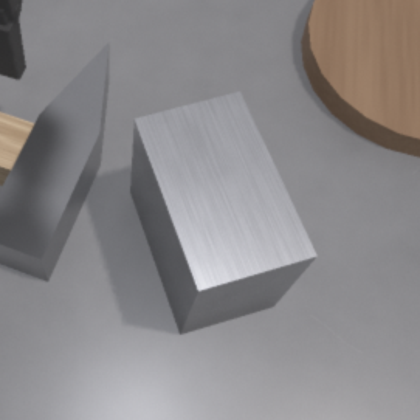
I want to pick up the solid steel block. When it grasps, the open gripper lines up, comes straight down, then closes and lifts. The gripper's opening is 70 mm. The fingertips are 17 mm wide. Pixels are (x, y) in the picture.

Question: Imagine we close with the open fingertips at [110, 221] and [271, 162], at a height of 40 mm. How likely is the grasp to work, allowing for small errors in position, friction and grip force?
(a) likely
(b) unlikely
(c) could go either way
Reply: a
